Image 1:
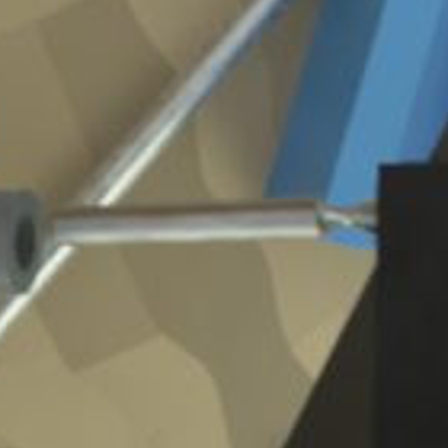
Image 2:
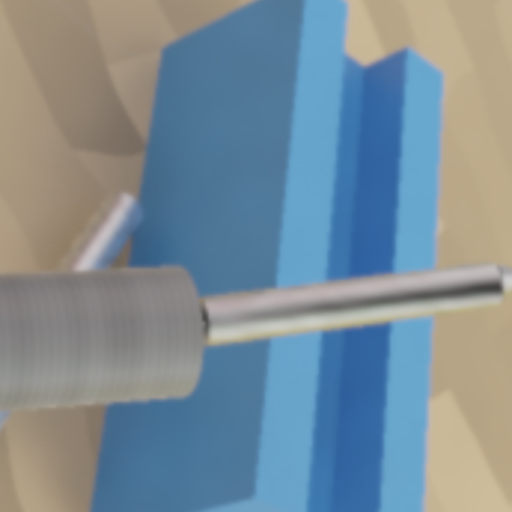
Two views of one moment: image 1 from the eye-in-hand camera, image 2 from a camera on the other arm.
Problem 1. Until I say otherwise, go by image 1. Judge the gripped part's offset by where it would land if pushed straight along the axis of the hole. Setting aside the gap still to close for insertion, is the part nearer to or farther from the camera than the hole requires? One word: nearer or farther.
farther
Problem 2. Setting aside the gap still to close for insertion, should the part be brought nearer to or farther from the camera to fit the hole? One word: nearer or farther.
nearer
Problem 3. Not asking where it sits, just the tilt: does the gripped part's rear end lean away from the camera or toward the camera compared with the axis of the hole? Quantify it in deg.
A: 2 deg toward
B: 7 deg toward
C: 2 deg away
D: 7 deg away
B
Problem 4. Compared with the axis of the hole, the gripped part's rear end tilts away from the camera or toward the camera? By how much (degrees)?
Toward, 7 deg
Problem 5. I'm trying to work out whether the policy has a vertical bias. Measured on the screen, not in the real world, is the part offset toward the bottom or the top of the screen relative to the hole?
Top
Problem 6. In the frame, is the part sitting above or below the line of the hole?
Above
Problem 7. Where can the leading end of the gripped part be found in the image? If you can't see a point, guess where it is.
[57, 226]
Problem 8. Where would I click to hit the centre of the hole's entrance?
[25, 242]
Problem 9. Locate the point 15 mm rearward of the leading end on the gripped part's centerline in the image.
[212, 220]
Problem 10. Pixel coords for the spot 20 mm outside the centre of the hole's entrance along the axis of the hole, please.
[242, 240]
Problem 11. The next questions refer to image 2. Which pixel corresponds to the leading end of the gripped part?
[197, 322]
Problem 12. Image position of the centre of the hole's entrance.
[179, 331]
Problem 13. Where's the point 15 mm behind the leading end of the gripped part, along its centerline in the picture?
[379, 299]
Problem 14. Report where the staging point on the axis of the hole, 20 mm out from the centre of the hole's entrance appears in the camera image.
[415, 317]
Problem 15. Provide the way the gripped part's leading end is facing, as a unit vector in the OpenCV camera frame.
[-0.91, 0.10, -0.39]
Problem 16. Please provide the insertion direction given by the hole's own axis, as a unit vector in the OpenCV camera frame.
[-0.88, 0.02, -0.48]
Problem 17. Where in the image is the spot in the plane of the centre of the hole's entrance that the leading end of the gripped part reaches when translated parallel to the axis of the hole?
[169, 324]
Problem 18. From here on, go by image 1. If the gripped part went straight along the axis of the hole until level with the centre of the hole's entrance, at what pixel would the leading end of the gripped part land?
[32, 226]
